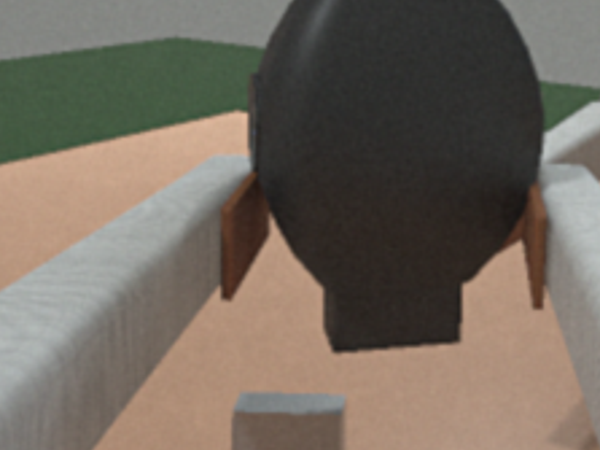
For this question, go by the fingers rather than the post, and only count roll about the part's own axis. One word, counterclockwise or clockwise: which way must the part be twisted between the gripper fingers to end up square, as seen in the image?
clockwise
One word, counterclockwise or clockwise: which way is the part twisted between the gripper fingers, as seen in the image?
counterclockwise
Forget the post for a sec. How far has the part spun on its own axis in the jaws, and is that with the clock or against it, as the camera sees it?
16 degrees against the clock
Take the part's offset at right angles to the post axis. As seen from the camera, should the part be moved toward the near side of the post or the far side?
near
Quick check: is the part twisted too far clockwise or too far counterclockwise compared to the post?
counterclockwise
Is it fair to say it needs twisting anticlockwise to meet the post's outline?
No
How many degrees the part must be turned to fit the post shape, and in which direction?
16° clockwise
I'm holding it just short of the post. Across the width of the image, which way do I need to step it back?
To the left.
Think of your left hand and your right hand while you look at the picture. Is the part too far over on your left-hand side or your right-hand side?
It's too far over on the right-hand side.
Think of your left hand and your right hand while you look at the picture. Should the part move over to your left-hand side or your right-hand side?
It should move over to the left-hand side.
